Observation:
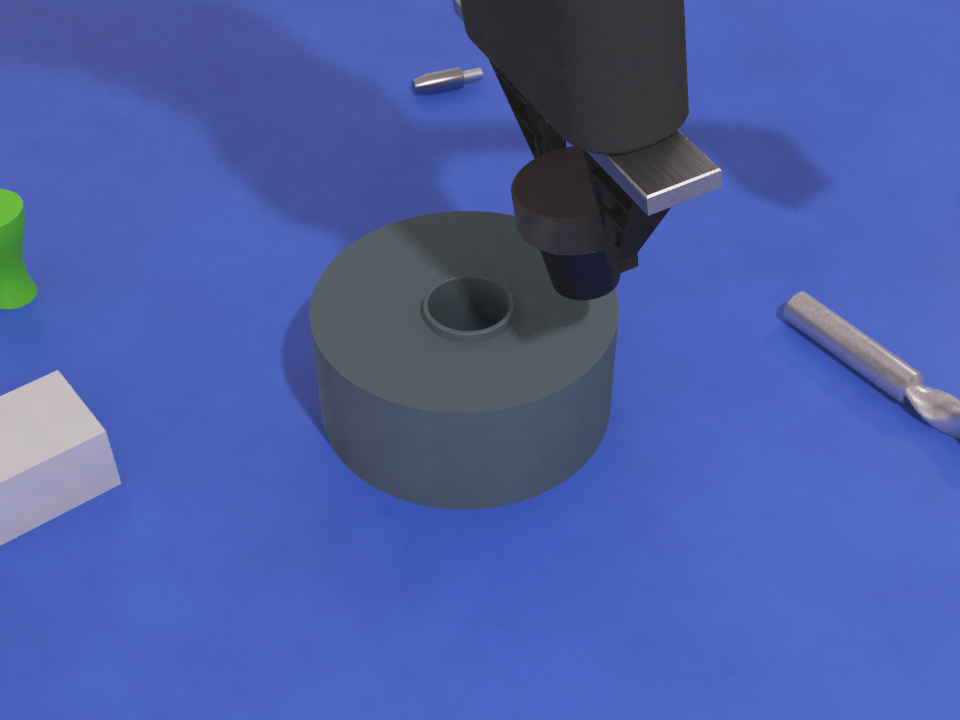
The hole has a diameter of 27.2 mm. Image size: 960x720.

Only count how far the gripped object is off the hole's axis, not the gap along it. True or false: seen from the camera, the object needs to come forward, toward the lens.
False
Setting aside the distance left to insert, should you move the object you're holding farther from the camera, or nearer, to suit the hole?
Farther
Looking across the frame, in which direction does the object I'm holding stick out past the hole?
To the right.
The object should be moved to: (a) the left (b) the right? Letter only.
a
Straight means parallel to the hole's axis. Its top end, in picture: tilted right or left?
left
